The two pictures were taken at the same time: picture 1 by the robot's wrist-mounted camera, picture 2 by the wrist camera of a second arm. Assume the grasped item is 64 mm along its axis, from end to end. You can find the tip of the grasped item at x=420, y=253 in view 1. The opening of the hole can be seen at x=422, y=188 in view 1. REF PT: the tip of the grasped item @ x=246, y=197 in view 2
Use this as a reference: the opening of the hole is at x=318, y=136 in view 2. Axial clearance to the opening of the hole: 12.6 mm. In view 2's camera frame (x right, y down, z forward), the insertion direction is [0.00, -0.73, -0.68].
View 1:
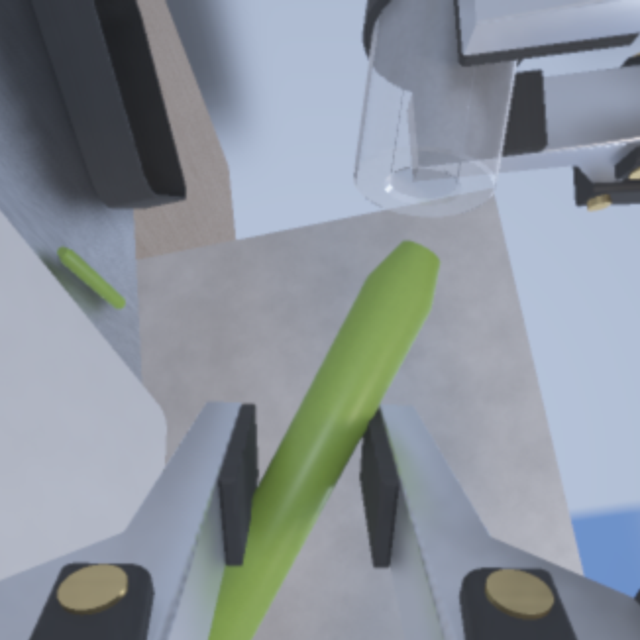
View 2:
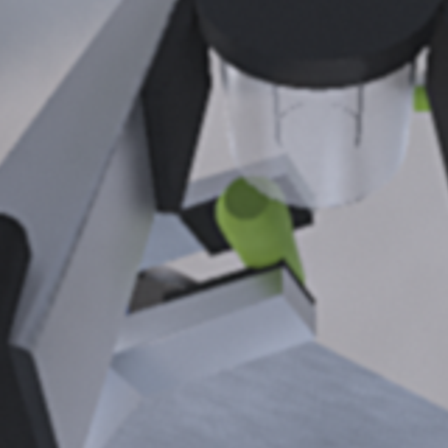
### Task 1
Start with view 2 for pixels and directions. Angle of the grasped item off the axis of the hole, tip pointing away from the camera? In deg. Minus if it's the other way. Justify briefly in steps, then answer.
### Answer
Tip at x=246, y=197
30 mm back along its center line: x=267, y=246
If it were straight, that would be at x=259, y=309
The difference has a component of 55.8 px further from the camera
At about 5.47 px/mm, that's 55.8 / 5.47 = 10.2 mm
Its back end leans asin(10.2 / 30) = 20° that way, so its tip points nearer to the camera
=> -20
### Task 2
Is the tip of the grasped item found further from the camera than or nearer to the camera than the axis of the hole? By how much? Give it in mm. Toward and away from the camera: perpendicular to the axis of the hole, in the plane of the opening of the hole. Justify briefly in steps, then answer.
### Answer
View 2: tip at x=246, y=197, hole at x=318, y=136
View 1: tip at x=420, y=253, hole at x=422, y=188
Let g be the gap along the axis, d the offset away from view 2's camera, and s the offset to the right in view 2
s ≈ -9.5 mm
In view 2 it looks 8.0 mm out along the axis: 0.65 g - 0.76 d - 0.06 s = 8.0
In view 1 it looks 1.0 mm across the axis (right is positive): -0.98 d - 0.21 s = 1.0
Solving: g = 12.6 mm, d = 1.0 mm
=> 1.0 mm further
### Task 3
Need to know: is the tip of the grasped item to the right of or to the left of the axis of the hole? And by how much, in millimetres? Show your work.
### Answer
Tip at x=246, y=197, hole at x=318, y=136
Gap along the axis ≈ 12.6 mm
Pushed straight in, it lands at x=239, y=135
Its miss has a component of 78.7 px to the left
Scale that way ≈ 8.32 px/mm
Offset = 78.7 / 8.32 = 9.5 mm
=> 9.5 mm left
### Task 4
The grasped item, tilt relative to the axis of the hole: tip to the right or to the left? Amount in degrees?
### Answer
3° left
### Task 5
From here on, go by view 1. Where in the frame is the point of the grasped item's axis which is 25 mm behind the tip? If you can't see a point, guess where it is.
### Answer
x=332, y=419
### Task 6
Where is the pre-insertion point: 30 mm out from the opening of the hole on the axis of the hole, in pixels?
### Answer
x=392, y=388
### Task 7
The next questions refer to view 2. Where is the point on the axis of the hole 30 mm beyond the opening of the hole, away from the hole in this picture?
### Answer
x=318, y=268
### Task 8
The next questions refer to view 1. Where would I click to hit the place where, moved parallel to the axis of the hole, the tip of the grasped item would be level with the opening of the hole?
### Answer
x=435, y=154
